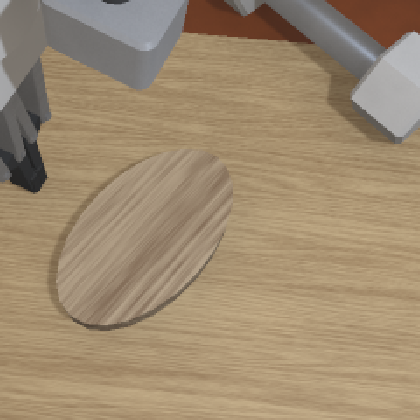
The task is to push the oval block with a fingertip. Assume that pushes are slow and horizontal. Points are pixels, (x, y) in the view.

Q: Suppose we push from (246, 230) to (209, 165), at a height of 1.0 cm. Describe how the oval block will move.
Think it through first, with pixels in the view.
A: In the view, it goes mostly up.
The center of mass is at (147, 236).
The push's line passes right of the center of mass.
Pushing up, right of the center of mass, turns it counterclockwise.
Answer: It slides, and turns counterclockwise by about 25° (seen from above).
